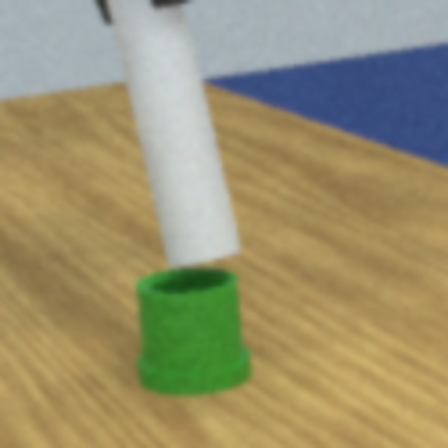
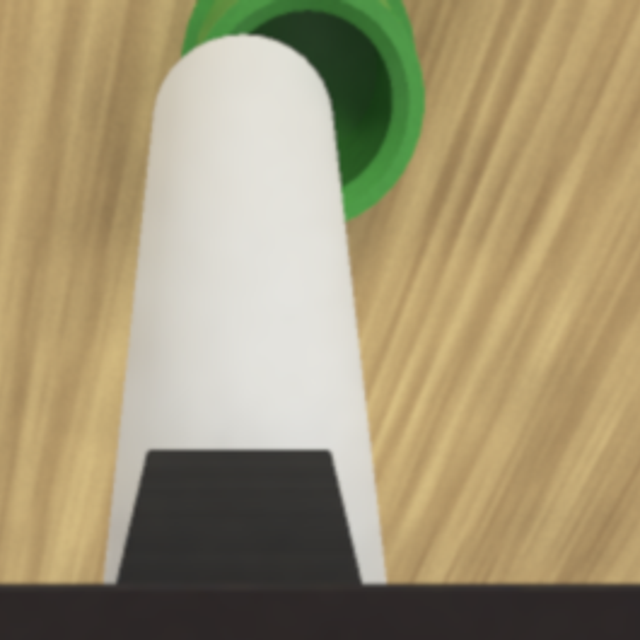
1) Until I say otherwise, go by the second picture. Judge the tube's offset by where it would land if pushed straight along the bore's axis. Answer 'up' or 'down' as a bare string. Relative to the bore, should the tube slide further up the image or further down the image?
up
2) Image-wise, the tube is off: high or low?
Low
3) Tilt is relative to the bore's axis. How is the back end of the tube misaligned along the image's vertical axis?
Tilted down
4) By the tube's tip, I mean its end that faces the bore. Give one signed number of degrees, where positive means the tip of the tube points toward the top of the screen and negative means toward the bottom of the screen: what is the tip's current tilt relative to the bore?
14
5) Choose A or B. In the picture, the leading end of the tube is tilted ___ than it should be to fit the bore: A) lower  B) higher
B
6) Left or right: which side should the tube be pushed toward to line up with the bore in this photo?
right
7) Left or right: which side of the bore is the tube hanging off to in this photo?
left
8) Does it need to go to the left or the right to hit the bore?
right
